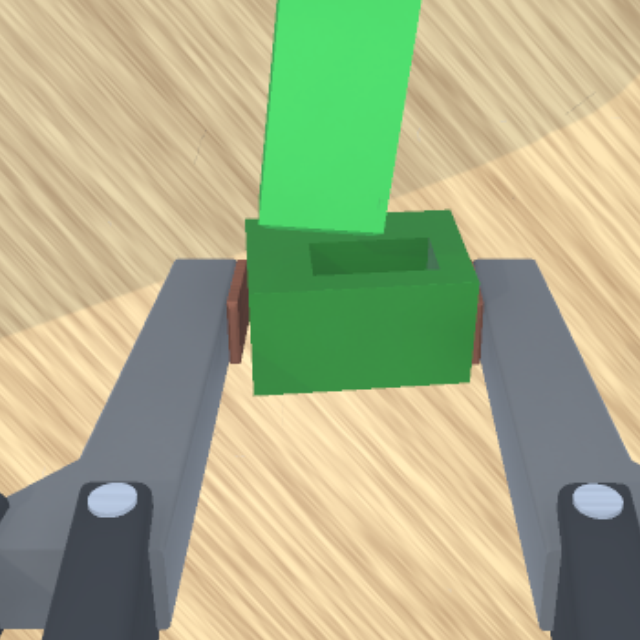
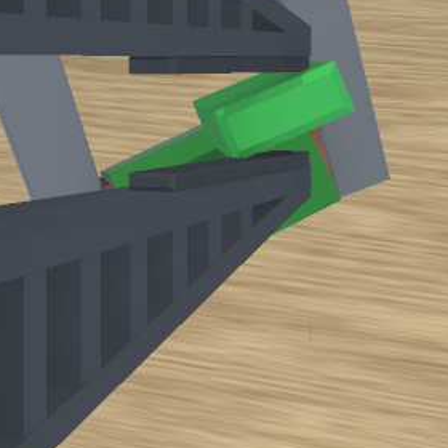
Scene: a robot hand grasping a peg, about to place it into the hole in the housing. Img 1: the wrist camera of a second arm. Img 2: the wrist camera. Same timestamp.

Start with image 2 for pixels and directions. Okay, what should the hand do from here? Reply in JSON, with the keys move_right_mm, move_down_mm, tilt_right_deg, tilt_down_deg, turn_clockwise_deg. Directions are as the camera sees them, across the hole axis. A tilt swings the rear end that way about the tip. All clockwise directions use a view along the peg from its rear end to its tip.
{"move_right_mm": -3.3, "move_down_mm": 11.9, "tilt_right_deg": 5, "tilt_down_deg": -4, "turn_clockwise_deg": -2}
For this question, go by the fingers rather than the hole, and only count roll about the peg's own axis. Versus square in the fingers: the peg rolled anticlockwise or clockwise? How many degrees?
23° anticlockwise
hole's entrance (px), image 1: [372, 256]
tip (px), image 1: [319, 223]
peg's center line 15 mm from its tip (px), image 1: [333, 109]
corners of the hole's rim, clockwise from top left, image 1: [308, 243], [429, 237], [440, 269], [313, 275]
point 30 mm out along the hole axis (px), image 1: [379, 45]
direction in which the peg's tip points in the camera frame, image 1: [-0.12, 0.86, 0.50]
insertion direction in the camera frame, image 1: [-0.01, 0.85, 0.53]
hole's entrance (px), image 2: [211, 180]
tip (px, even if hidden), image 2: [247, 100]
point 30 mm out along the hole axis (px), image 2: [249, 184]
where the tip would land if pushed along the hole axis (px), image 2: [234, 103]
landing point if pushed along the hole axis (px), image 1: [319, 297]
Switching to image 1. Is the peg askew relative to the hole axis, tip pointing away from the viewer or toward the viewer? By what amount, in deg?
2° toward
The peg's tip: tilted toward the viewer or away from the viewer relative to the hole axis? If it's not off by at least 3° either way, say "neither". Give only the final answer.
neither
